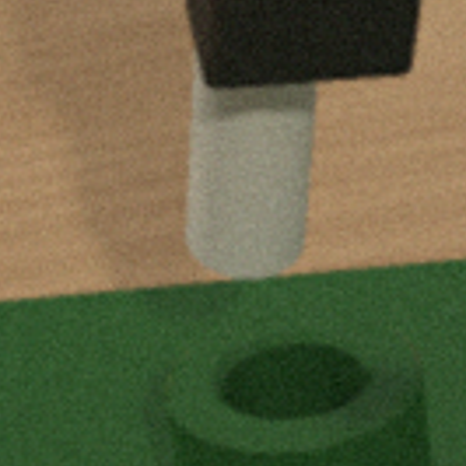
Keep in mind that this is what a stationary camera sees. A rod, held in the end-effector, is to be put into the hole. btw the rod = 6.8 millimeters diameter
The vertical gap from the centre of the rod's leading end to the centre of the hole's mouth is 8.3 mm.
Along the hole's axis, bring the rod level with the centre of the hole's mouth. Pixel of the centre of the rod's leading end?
(260, 371)
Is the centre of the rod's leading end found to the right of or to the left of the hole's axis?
Left
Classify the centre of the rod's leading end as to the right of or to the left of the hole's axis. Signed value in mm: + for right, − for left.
-1.9
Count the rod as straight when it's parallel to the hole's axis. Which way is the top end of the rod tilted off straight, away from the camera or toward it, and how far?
Toward the camera, 15 degrees
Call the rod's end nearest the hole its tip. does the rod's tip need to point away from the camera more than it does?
no
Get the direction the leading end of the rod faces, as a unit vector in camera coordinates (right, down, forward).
[-0.06, 0.71, 0.70]
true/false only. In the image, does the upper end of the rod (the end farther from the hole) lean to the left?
false
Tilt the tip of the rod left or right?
Right
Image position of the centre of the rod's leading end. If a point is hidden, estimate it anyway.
(244, 249)
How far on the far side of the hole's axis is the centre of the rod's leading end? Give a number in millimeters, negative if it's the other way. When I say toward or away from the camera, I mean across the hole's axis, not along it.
0.8
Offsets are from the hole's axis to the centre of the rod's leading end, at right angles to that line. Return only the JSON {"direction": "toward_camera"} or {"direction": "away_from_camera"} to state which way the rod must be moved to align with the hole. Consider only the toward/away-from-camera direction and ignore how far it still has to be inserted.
{"direction": "toward_camera"}
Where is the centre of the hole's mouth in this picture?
(293, 374)
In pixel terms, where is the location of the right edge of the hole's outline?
(365, 365)
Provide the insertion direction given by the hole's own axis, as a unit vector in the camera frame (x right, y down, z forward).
[0.10, 0.86, 0.51]
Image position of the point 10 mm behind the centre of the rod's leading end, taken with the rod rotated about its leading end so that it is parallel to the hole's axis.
(225, 94)
